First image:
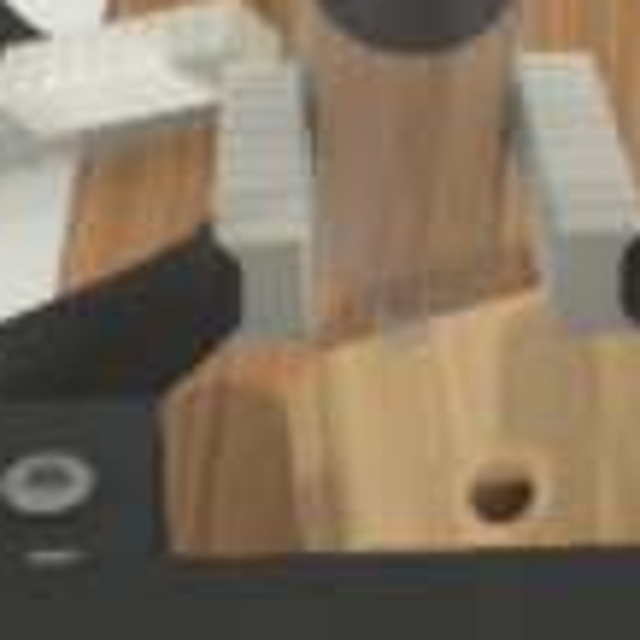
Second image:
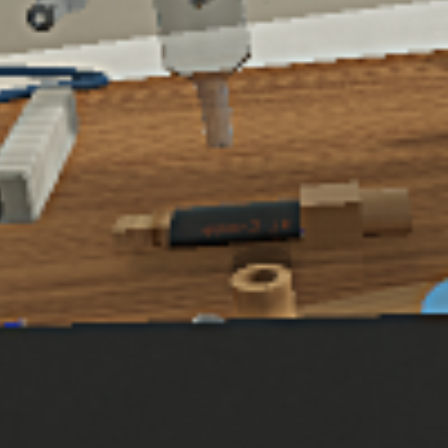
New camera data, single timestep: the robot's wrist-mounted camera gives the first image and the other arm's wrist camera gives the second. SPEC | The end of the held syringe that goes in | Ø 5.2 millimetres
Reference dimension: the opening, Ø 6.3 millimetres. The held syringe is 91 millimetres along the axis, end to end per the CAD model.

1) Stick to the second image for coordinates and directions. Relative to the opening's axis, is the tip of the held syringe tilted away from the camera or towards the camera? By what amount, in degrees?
Towards, 21°
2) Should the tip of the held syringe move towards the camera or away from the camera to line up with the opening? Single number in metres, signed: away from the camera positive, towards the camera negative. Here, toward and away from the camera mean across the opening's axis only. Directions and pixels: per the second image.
0.001
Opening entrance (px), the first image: (500, 493)
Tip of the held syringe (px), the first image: (401, 329)
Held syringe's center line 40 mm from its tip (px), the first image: (411, 24)
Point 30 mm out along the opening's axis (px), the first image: (386, 343)
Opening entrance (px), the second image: (260, 277)
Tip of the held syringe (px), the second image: (221, 147)
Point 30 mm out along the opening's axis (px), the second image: (243, 110)
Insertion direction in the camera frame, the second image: [0.08, 0.96, 0.26]
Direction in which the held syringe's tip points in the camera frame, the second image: [0.16, 0.98, -0.10]
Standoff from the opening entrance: 0.024 m
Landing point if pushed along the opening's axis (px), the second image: (235, 282)
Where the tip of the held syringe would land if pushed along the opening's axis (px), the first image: (491, 450)
